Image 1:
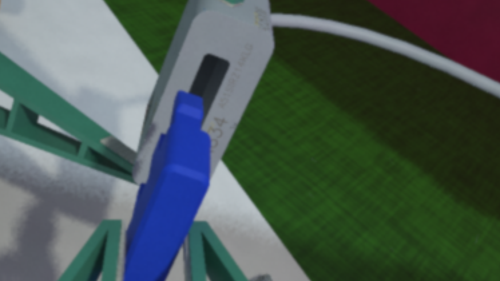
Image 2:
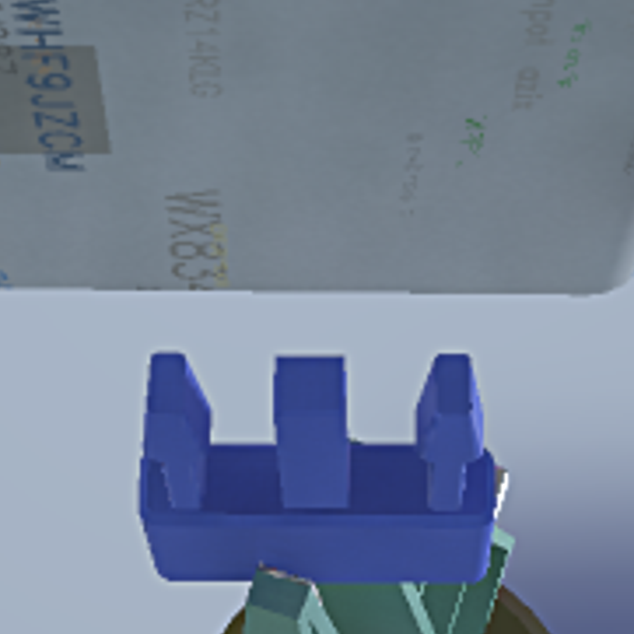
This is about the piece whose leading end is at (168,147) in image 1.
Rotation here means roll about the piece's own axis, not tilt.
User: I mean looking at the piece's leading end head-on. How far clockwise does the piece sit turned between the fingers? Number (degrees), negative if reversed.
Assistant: -19.0
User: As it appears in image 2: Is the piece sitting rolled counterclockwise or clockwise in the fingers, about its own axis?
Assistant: counterclockwise
